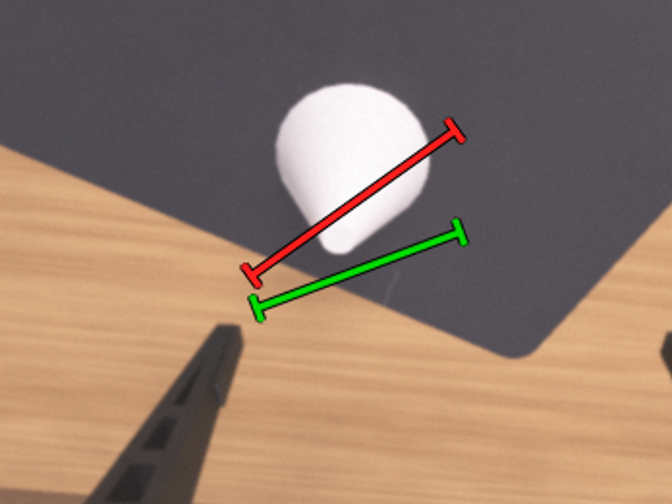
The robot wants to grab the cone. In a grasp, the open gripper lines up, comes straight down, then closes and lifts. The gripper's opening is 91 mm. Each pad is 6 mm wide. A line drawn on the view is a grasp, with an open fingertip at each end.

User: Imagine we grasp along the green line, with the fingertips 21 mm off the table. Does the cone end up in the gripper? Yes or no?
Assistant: No
